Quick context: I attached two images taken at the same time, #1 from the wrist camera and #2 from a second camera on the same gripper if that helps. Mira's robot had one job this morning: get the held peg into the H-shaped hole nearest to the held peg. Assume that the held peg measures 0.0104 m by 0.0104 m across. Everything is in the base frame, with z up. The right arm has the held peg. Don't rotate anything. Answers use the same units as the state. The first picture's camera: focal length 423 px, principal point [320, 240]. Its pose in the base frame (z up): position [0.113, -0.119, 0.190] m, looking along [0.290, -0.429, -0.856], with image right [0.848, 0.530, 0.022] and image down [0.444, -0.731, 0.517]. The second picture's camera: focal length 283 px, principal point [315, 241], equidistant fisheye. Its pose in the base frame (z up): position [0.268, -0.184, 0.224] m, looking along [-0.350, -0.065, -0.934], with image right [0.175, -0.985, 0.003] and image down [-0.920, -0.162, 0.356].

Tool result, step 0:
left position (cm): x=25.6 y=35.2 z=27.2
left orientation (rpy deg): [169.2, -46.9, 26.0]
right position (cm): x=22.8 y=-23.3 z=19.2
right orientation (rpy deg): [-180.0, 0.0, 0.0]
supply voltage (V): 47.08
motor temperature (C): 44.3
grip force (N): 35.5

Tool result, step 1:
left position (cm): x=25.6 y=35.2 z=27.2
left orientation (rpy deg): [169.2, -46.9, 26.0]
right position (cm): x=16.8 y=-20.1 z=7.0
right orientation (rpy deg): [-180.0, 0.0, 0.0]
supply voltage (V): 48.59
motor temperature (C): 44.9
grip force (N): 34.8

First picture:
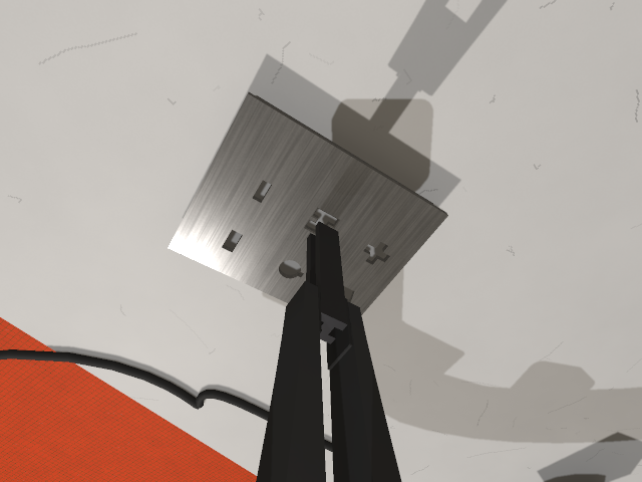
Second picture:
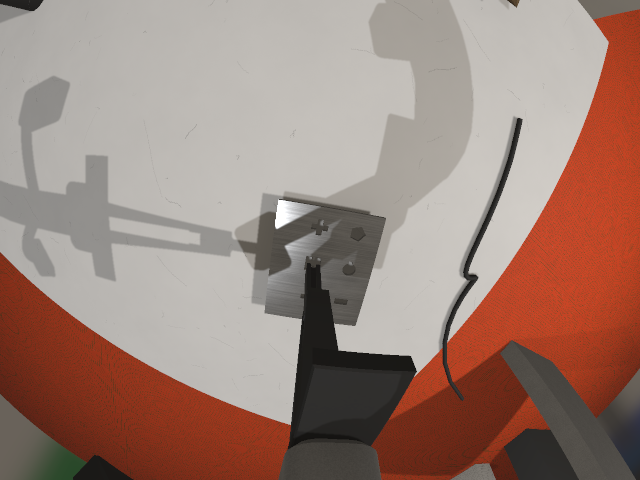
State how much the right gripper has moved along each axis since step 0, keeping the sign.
x=-6.0 y=3.2 z=-12.2
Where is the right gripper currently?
x=16.8 y=-20.1 z=7.0
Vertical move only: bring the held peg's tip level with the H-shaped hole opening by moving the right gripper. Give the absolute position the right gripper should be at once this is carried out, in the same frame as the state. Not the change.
x=16.8 y=-20.1 z=6.0
